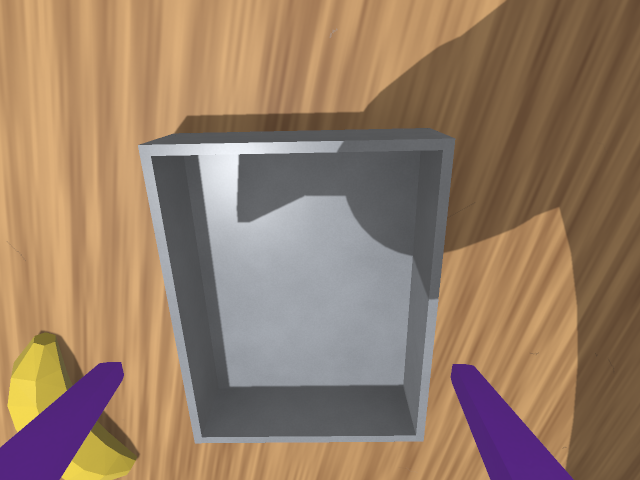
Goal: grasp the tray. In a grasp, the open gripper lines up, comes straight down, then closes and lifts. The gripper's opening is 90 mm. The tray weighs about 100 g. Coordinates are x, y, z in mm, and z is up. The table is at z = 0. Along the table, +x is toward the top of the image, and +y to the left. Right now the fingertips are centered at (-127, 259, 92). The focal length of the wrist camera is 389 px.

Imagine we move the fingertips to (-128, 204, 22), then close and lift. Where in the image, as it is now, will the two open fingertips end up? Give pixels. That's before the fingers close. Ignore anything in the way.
(325, 262) and (529, 262)

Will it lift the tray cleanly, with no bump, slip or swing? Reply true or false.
true

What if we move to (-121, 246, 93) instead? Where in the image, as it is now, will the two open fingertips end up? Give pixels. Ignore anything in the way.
(167, 351) and (504, 353)

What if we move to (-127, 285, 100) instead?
(7, 388) and (358, 391)
